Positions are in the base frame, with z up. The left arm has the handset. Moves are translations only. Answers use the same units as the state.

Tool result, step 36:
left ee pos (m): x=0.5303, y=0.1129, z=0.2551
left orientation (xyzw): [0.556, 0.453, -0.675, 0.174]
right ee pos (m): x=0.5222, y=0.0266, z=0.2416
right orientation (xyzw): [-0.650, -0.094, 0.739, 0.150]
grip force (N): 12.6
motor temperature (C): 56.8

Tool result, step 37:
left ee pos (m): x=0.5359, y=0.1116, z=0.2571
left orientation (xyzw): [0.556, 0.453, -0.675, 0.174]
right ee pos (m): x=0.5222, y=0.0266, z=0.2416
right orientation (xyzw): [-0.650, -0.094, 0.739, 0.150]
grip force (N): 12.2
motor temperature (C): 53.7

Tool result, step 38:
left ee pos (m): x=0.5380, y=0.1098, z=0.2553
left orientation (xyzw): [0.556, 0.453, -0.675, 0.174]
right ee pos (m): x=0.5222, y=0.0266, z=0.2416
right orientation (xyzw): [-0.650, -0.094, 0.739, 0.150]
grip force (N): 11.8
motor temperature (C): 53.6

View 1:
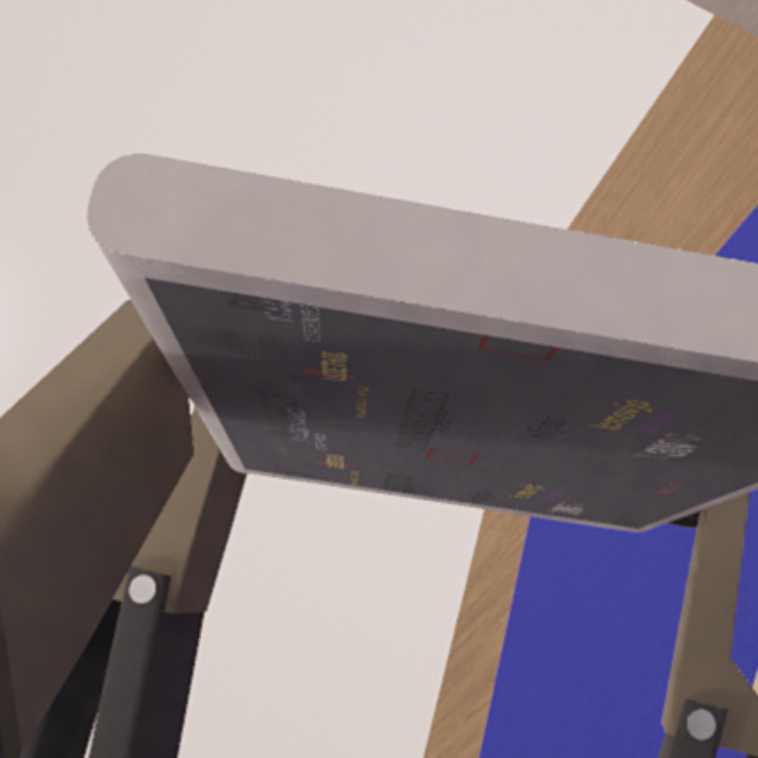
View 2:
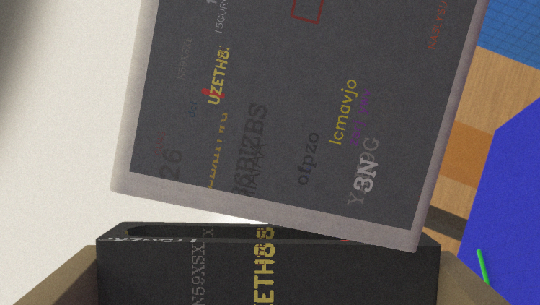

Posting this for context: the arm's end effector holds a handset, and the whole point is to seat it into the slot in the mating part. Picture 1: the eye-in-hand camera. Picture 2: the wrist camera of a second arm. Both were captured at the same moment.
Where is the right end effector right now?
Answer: x=0.5222, y=0.0266, z=0.2416
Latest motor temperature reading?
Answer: 53.6 C
